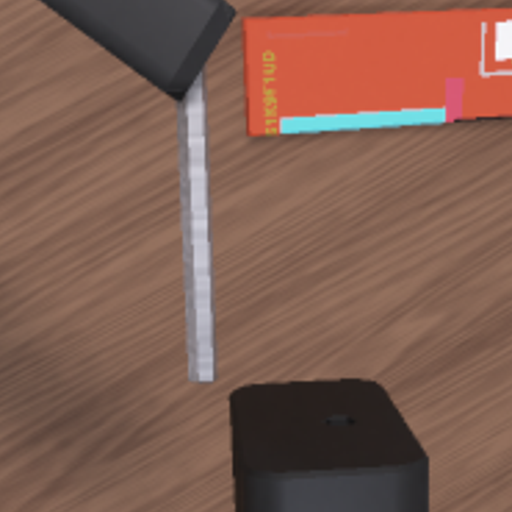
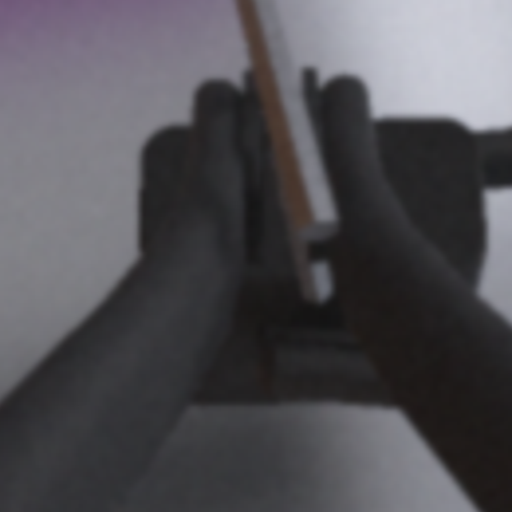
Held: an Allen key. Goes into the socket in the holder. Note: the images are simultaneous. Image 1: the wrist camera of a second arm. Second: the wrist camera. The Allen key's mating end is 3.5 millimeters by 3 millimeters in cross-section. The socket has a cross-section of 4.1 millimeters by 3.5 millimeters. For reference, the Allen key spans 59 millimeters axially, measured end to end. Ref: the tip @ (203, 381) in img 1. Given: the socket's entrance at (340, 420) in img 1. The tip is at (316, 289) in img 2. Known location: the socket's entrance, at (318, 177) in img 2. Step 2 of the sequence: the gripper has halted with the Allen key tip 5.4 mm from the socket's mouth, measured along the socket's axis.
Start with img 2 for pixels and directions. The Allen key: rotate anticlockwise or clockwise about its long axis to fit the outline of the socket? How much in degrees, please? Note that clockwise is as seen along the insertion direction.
Can't tell exactly from this view: somewhere between 21 degrees clockwise and 9 degrees anticlockwise. A closer look or another angle would help.
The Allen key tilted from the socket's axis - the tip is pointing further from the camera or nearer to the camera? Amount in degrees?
nearer, 1 degree
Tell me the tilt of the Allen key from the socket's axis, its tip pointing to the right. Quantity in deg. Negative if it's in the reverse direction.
5
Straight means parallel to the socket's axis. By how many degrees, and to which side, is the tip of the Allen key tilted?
5° to the right
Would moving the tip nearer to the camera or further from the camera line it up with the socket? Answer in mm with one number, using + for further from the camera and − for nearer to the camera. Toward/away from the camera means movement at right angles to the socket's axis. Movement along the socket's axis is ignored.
15.8
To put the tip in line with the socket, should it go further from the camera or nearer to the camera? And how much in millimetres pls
further, 15.8 mm
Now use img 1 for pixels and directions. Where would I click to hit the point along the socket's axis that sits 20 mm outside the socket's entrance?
(337, 246)
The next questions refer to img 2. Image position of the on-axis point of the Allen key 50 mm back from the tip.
(266, 54)
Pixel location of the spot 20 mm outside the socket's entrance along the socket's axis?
(319, 95)
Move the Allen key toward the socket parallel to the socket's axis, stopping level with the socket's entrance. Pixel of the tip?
(316, 307)
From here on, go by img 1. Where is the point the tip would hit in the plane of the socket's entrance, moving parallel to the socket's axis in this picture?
(206, 426)
